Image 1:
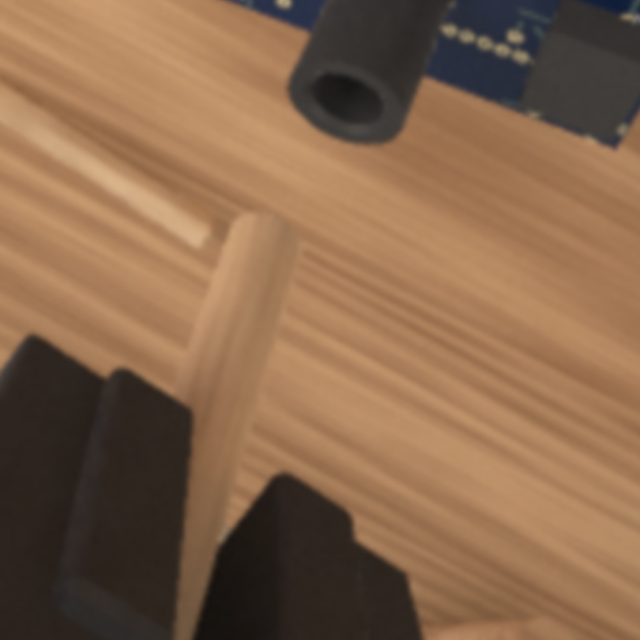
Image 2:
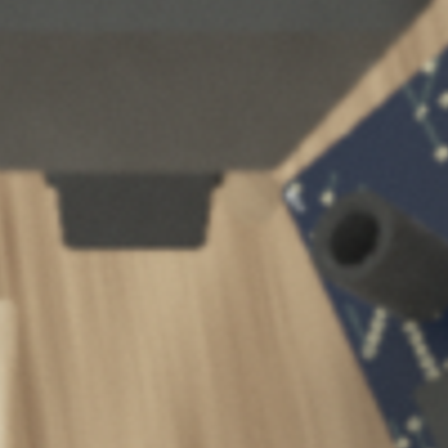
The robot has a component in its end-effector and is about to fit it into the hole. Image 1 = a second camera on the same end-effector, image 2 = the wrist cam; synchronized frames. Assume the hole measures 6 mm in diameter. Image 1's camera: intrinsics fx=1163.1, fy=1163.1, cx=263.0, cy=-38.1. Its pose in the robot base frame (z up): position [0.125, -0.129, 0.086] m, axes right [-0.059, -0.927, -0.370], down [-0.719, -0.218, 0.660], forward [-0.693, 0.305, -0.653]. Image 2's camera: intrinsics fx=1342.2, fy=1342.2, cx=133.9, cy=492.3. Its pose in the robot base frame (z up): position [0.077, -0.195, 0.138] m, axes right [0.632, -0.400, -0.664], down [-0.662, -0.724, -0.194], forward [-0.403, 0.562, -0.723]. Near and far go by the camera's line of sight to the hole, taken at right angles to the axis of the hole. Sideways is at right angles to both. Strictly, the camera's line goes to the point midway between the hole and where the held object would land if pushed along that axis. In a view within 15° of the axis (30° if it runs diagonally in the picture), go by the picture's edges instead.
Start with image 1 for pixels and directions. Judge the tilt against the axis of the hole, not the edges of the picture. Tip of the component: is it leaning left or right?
Left.
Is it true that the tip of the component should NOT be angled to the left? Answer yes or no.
yes
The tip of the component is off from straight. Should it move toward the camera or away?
toward
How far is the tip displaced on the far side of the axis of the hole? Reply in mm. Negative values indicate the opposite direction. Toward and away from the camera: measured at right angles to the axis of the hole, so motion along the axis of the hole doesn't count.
3
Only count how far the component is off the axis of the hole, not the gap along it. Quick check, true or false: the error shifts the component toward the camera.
False
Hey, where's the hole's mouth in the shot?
(345, 104)
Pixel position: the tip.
(269, 231)
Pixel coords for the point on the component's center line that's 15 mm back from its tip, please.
(213, 405)
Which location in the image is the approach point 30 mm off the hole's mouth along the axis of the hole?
(184, 470)
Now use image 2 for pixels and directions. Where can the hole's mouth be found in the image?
(350, 236)
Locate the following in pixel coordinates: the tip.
(259, 202)
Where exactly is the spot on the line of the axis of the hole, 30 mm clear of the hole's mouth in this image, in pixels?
(154, 118)
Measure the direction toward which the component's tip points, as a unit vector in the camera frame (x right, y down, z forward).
[0.47, 0.21, 0.86]
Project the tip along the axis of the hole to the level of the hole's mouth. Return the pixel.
(325, 241)
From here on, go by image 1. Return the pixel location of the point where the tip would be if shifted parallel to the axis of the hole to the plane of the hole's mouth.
(321, 116)
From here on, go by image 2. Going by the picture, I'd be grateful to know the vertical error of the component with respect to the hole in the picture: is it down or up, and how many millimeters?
Down, 2 mm
